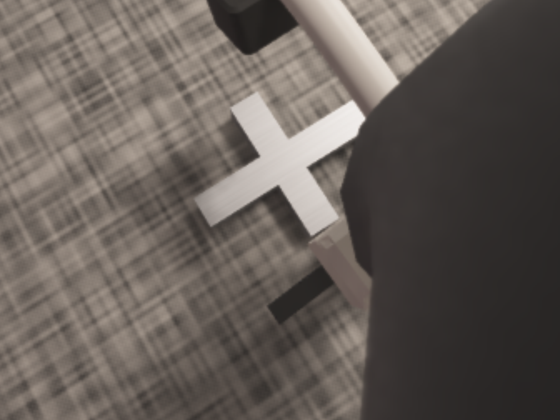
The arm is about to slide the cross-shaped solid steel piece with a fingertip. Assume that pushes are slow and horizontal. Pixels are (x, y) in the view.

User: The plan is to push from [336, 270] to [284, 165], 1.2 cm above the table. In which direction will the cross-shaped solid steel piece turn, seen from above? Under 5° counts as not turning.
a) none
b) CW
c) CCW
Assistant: a
